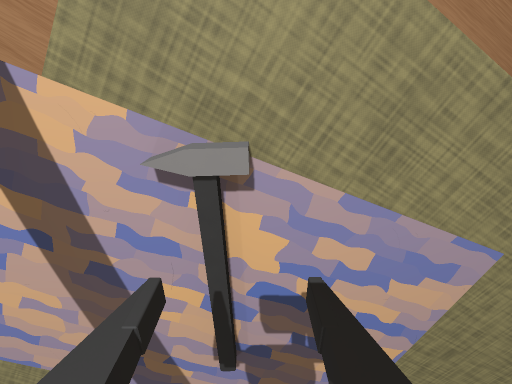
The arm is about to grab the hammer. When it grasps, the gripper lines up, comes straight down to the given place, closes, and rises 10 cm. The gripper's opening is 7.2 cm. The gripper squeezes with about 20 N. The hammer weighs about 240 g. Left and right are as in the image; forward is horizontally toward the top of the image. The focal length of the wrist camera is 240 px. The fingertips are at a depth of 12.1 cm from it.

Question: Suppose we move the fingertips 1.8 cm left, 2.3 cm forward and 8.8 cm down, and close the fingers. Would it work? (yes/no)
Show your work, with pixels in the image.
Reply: Open fingertips: (175, 183) and (265, 183)
Their height above the table: 0.8 cm
Way in: clear.
The fingers overlap it by 0.8 cm from their tips.
Width at the pads: 1.8 cm
Once gripped, the pads press on it head-on.
Weight: about 240 g
Center of mass: (209, 185), 0.2 cm horizontally from the middle of where it's gripped
The pads can hold that.
Answer: yes
